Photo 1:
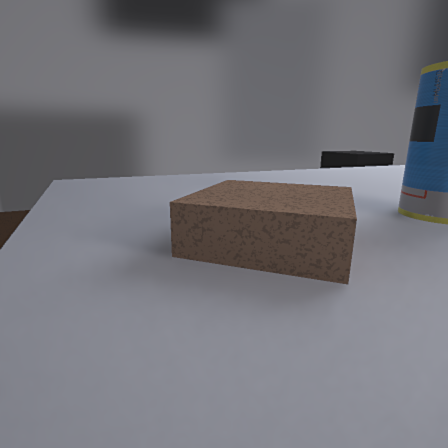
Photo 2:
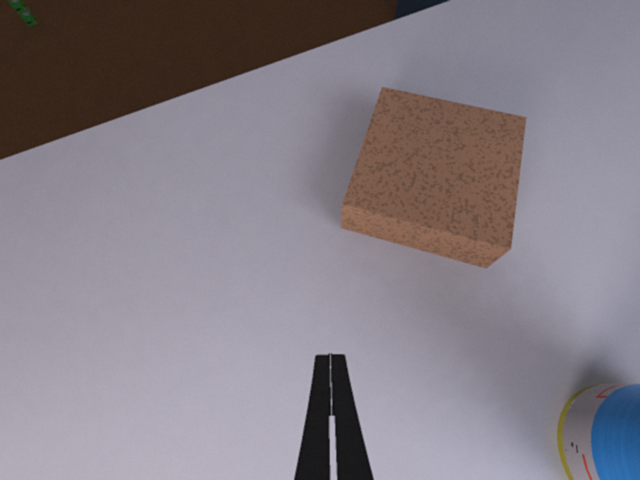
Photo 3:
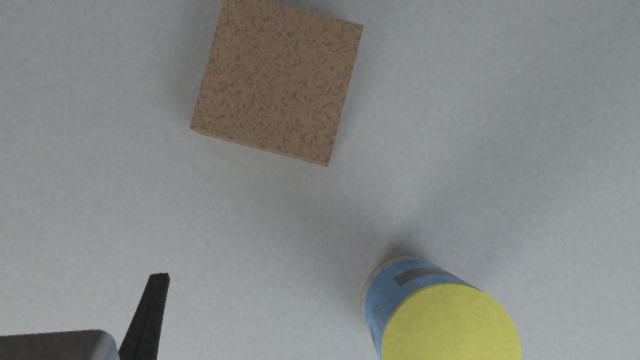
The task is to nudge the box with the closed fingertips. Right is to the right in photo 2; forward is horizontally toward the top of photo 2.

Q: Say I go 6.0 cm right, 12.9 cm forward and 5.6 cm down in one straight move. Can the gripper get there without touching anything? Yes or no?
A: No
